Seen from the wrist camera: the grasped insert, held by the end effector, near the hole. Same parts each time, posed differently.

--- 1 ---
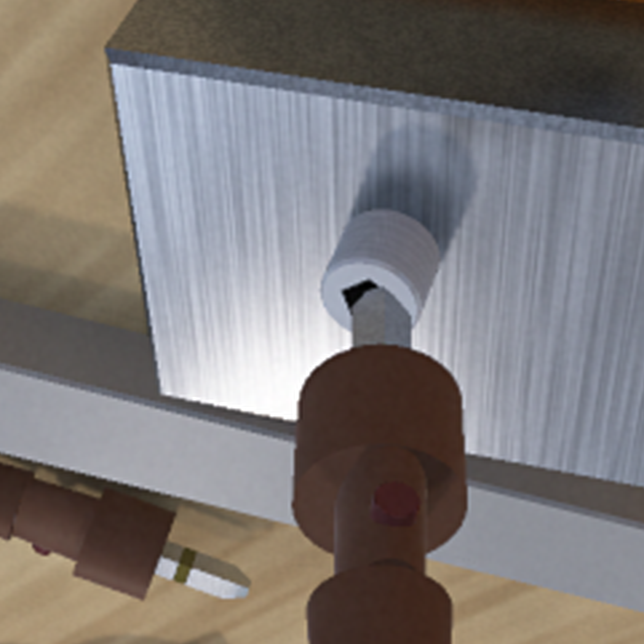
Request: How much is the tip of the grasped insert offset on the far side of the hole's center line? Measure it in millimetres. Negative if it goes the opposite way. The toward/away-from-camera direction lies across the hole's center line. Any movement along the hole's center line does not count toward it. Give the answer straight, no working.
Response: -6.7
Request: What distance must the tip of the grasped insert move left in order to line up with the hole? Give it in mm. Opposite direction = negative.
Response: 0.7
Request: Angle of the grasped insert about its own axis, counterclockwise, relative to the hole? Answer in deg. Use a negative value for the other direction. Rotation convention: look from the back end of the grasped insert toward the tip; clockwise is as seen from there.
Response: -10
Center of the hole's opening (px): x=369, y=302
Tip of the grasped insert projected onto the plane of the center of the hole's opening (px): x=395, y=257
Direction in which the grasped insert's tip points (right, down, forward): [0.00, -0.76, 0.65]

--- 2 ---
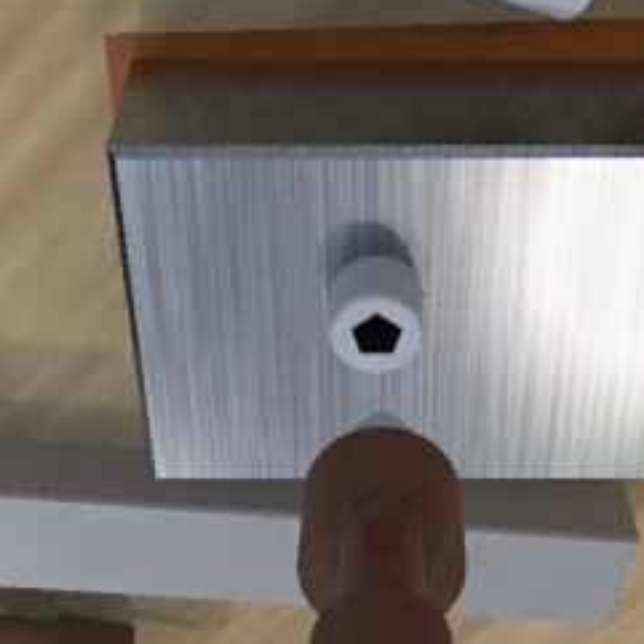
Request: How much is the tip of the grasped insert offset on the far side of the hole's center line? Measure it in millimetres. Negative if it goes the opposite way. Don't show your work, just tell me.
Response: -3.5
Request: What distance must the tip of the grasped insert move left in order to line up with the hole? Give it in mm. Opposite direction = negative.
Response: 0.6
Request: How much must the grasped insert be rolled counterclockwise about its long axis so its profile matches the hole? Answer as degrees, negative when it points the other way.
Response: 1
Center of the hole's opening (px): x=376, y=335
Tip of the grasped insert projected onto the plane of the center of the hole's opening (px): x=382, y=309
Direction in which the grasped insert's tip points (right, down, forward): [0.00, -0.54, 0.84]

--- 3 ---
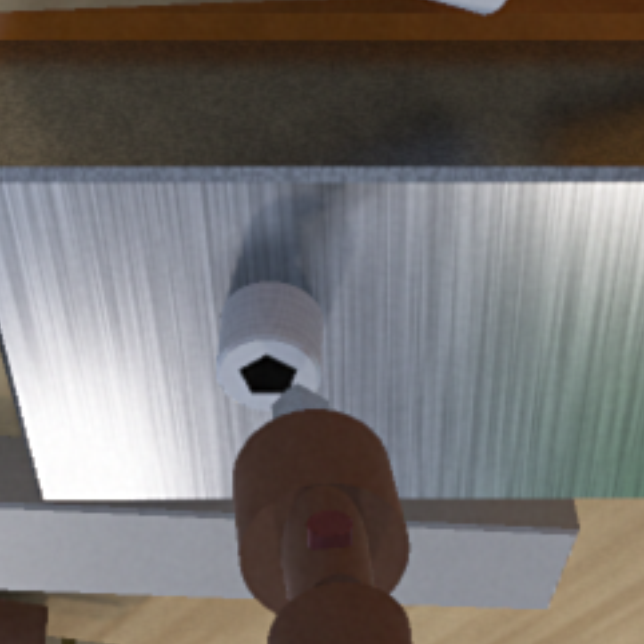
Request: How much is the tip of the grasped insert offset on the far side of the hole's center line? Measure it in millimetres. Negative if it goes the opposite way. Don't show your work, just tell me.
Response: -0.4
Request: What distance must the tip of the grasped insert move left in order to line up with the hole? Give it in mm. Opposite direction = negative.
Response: 2.9
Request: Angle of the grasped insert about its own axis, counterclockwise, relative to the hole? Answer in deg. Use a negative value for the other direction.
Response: 0
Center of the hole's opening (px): x=268, y=376
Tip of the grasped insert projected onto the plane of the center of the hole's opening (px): x=298, y=375
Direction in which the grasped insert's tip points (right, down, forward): [-0.13, -0.59, 0.80]

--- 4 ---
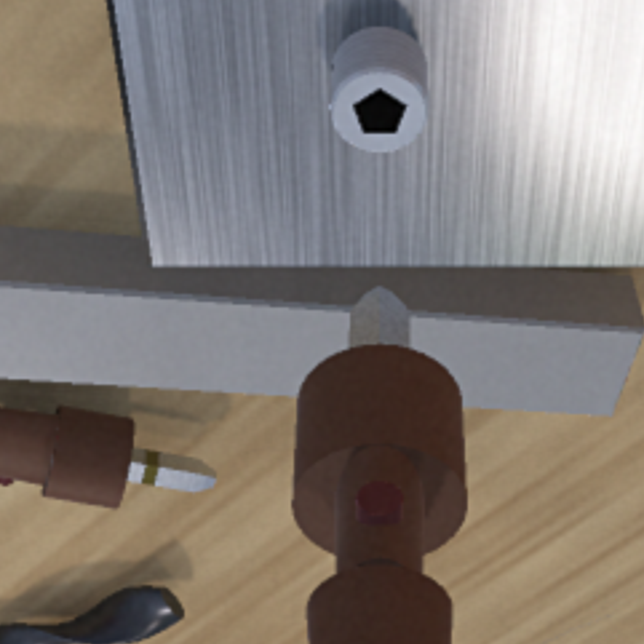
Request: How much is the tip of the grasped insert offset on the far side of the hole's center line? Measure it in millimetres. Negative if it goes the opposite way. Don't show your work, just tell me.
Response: 0.0
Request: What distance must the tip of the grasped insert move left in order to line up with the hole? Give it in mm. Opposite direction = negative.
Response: 0.0
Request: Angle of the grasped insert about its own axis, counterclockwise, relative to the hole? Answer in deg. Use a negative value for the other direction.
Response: 0
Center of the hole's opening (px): x=379, y=112
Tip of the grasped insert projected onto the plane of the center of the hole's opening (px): x=379, y=112
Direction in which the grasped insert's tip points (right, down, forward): [0.00, -0.76, 0.65]

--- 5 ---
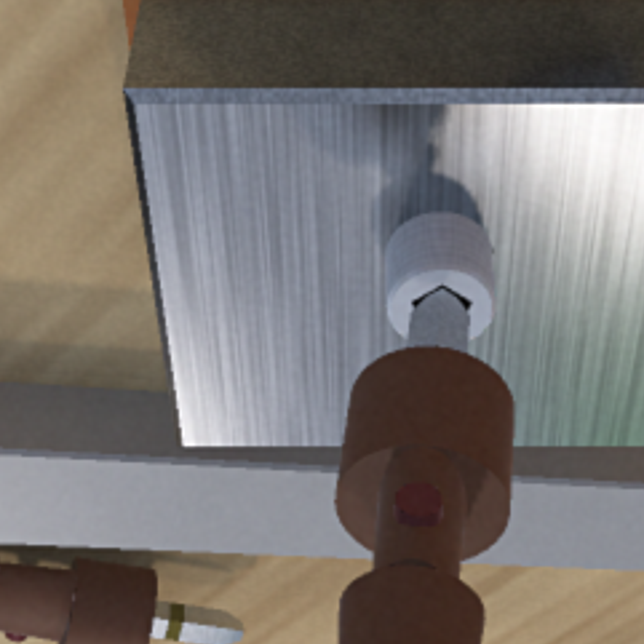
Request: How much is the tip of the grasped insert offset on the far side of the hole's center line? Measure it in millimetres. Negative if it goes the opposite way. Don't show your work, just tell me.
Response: -3.0
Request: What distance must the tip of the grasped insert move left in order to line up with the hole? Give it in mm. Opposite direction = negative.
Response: 0.1
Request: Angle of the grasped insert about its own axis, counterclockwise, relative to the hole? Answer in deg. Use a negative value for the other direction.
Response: 0
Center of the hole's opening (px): x=441, y=309
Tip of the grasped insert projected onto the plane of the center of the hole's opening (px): x=441, y=284
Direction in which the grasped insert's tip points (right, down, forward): [0.09, -0.75, 0.65]

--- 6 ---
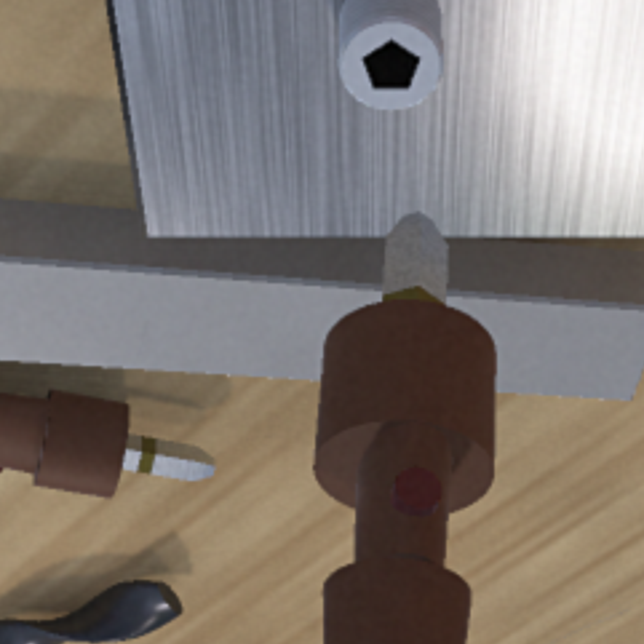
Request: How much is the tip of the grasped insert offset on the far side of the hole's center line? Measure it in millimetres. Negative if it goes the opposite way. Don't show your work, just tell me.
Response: 0.0
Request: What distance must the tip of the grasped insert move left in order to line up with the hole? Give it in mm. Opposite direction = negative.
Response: 2.1
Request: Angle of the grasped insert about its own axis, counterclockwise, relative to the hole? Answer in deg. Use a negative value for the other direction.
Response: -9
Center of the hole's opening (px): x=391, y=66
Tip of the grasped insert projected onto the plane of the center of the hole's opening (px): x=412, y=66
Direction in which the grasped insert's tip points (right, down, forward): [0.05, -0.87, 0.50]

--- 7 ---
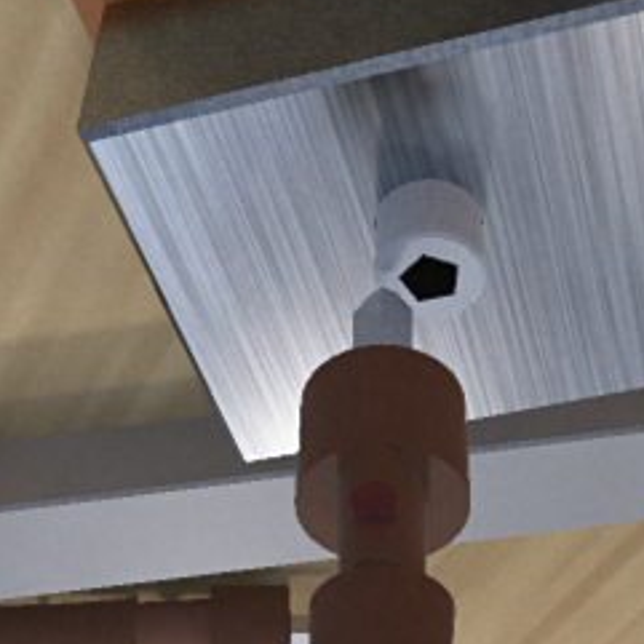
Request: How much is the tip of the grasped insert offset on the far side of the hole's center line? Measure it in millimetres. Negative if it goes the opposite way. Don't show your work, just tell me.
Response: 0.5
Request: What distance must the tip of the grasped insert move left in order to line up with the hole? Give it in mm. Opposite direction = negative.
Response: -4.4
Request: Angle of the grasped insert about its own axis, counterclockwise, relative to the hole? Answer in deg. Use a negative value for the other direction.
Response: -10
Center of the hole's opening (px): x=430, y=278
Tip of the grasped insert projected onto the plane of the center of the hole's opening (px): x=383, y=284
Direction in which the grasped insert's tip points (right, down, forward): [0.01, -0.76, 0.66]

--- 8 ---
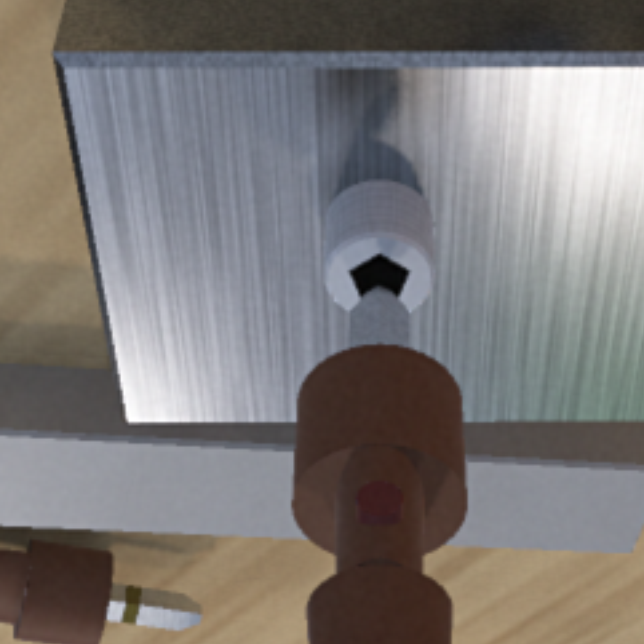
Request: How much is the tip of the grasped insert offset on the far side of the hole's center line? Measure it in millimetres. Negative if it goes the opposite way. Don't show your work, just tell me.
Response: 0.0
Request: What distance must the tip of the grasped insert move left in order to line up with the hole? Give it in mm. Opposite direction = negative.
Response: 0.0
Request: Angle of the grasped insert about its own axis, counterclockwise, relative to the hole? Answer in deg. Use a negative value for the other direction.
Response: 0
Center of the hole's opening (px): x=379, y=278
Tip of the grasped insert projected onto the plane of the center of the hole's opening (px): x=379, y=278
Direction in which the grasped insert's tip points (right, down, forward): [0.00, -0.76, 0.65]
